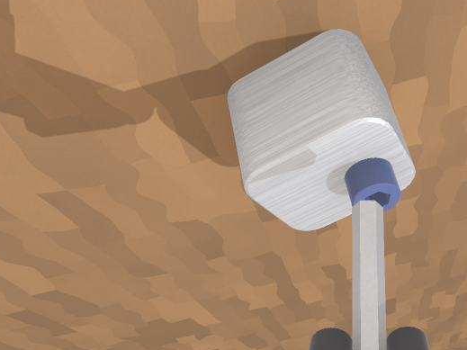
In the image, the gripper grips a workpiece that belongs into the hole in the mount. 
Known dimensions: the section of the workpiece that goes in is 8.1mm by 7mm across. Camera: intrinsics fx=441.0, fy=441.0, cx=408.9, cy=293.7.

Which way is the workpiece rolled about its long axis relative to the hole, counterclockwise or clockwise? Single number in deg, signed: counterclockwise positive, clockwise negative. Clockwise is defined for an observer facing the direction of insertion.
-24
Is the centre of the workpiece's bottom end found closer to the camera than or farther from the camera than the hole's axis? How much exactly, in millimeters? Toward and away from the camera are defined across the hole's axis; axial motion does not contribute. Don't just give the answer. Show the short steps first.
Tip at [367, 205], hole at [377, 200]
Gap along the axis ≈ 10.2 mm
Pushed straight in, it lands at [358, 175]
Its miss has a component of 30.1 px closer to the camera
Scale that way ≈ 2.09 px/mm
Offset = 30.1 / 2.09 = 14.4 mm
=> Closer, 14.4 mm
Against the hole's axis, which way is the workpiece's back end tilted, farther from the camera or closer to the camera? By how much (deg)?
Farther, 4 deg
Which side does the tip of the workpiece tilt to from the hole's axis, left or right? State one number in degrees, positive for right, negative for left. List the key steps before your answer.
Tip at [367, 205]
30 mm back along its center line: [369, 316]
If it were straight, that would be at [399, 308]
The difference has a component of 31.8 px left
At about 4.17 px/mm, that's 31.8 / 4.17 = 7.6 mm
Its back end leans asin(7.6 / 30) = 15° that way, so its tip points right
=> 15
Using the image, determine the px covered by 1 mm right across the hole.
3.3
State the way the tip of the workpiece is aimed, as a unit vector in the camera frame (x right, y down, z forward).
[-0.04, -0.96, 0.29]
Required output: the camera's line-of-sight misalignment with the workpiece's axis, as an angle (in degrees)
62 deg
